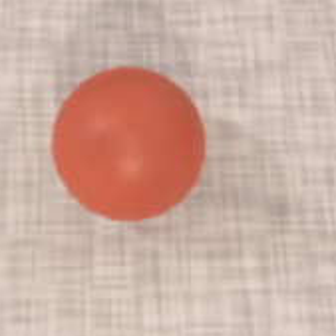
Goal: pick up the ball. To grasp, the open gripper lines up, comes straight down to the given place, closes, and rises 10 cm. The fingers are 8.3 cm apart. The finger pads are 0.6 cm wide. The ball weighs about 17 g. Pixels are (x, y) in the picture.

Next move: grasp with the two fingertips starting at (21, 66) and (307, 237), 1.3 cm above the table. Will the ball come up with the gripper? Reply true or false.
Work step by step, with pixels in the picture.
Way in: clear.
The fingers overlap it by 2.4 cm from their tips.
Width at the pads: 3.7 cm
Once gripped, the pads press on it about 10° from head-on.
Weight: about 17 g
Center of mass: (128, 143), 0.4 cm horizontally from the middle of where it's gripped
The pads can hold that.
Answer: true
